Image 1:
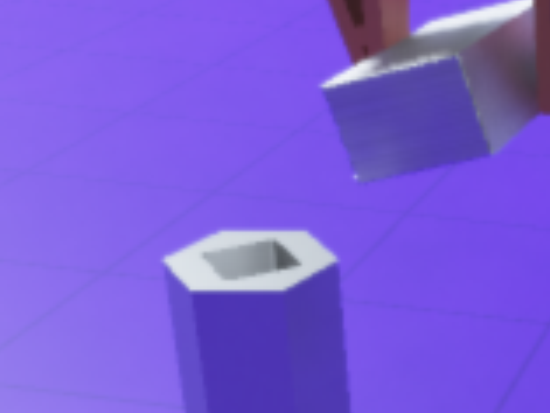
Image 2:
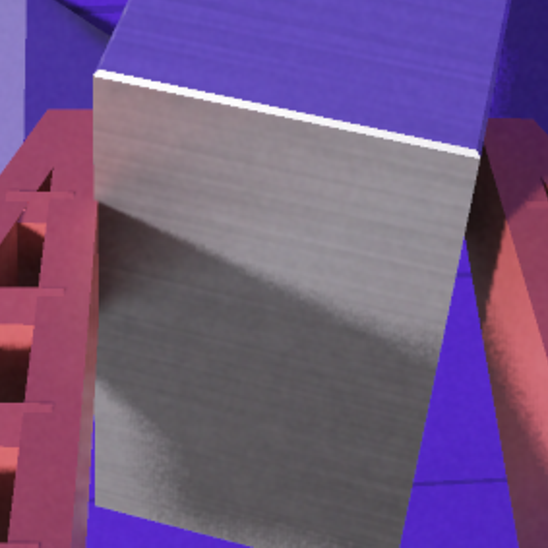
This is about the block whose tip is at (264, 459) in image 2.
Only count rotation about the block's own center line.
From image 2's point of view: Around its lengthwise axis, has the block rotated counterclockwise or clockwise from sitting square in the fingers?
clockwise
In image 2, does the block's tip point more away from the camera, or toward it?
away
